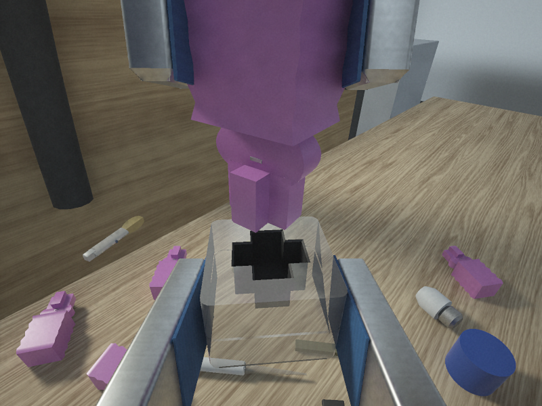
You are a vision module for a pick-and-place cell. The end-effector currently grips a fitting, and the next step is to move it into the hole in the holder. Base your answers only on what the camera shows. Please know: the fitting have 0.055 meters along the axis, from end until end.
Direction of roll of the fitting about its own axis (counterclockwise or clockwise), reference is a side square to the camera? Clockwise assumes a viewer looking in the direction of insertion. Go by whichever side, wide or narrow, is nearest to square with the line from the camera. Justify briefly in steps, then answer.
Across its tip, its midline runs from [239, 202] to [292, 223]
Square to the camera, that would run from [232, 211] to [296, 213]
So it's rolled about 34° clockwise
So: Clockwise

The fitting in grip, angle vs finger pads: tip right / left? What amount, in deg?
2° left

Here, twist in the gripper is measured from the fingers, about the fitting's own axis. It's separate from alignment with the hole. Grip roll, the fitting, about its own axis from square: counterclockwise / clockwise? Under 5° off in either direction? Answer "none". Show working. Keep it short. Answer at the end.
Across its tip, its midline runs from [239, 202] to [292, 223]
Square in the fingers, that would run from [232, 210] to [296, 214]
So it's rolled about 31° clockwise
So: Clockwise

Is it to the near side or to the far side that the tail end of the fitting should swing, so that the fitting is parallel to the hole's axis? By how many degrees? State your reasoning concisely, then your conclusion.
If it were straight, the fitting would be seen about 58° from end-on
It's seen about 57° from end-on
Its tail end leans 58 - 57 = 1° to the near side, so its tip points to the far side
So: 1° to the far side

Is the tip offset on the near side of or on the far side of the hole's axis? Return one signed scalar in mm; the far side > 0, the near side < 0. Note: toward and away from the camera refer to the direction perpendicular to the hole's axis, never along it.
2.3

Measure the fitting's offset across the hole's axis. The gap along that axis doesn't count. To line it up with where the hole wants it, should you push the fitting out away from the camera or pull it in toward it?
Pull in

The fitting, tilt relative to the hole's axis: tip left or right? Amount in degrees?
1° left

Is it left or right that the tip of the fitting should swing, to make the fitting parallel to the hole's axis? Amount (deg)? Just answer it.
1° right

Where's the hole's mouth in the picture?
[269, 251]

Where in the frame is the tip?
[264, 212]

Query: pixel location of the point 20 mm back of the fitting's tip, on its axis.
[266, 135]

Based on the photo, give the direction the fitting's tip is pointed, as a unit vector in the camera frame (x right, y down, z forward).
[-0.04, 0.85, 0.52]

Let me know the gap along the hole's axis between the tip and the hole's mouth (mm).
11.0

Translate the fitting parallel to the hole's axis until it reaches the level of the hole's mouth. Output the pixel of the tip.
[264, 246]

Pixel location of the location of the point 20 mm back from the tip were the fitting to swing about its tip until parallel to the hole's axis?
[265, 135]
